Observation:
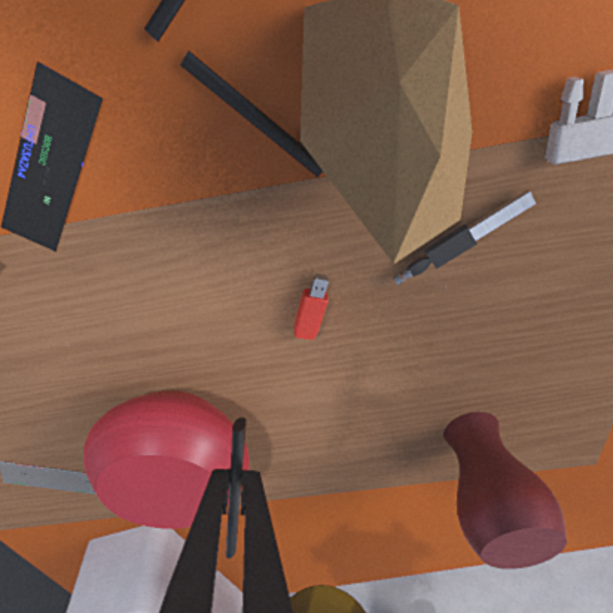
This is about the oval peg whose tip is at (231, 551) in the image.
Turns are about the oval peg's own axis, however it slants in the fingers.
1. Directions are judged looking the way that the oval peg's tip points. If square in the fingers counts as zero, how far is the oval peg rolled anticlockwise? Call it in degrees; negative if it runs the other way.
-20
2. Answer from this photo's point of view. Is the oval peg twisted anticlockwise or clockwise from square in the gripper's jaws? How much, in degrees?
Clockwise, 20°
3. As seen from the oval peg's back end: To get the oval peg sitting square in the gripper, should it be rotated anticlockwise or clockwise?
Anticlockwise
